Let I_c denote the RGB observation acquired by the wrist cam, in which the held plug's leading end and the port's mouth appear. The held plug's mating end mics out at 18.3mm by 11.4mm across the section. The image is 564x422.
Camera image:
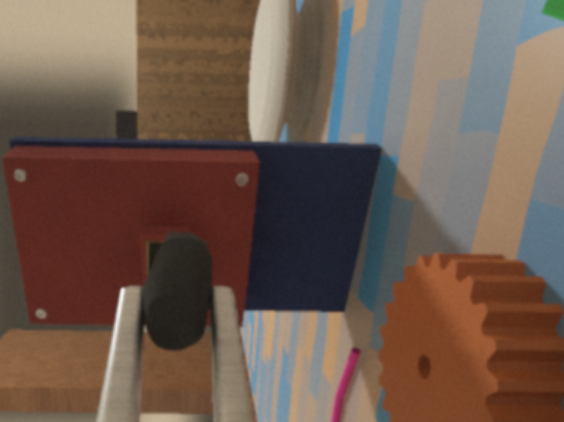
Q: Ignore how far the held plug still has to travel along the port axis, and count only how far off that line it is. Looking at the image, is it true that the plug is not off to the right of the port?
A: No
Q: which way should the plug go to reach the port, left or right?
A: left
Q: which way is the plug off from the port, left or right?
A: right
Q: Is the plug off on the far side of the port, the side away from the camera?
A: No
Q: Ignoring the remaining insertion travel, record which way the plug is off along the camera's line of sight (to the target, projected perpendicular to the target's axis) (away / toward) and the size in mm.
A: Toward, 14.1 mm
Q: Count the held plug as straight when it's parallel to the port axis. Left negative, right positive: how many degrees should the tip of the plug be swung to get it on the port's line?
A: -8°
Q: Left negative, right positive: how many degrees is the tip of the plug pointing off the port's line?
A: 8°
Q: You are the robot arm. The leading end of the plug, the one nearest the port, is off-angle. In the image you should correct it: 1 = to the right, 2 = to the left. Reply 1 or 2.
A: 2
